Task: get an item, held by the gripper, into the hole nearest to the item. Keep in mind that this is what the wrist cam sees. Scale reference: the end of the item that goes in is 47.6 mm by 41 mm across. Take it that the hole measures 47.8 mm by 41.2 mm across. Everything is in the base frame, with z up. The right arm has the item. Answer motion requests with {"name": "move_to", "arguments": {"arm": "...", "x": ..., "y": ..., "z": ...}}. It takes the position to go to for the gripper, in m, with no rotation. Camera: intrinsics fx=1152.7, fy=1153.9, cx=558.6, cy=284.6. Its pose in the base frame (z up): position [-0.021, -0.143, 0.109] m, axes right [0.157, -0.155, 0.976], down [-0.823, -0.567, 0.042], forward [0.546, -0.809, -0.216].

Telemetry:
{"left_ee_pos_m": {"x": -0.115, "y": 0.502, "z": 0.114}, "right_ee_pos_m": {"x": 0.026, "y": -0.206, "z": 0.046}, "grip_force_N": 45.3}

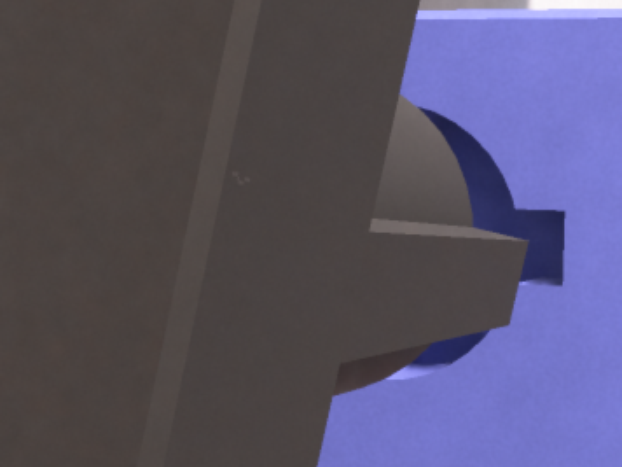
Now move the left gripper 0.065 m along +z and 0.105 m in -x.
{"name": "move_to", "arguments": {"arm": "left", "x": -0.220, "y": 0.502, "z": 0.179}}
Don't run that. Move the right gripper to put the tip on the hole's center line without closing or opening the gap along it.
{"name": "move_to", "arguments": {"arm": "right", "x": 0.025, "y": -0.207, "z": 0.045}}
